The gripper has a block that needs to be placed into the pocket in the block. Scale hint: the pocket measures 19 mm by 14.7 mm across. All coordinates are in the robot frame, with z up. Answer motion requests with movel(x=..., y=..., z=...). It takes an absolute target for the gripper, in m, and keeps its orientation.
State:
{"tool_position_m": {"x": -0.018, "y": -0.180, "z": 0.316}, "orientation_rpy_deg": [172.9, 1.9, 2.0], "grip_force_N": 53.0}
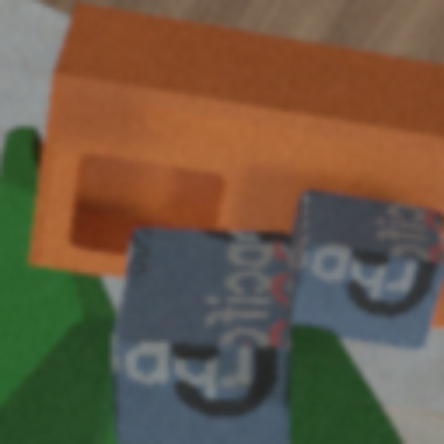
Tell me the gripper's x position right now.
-0.018 m
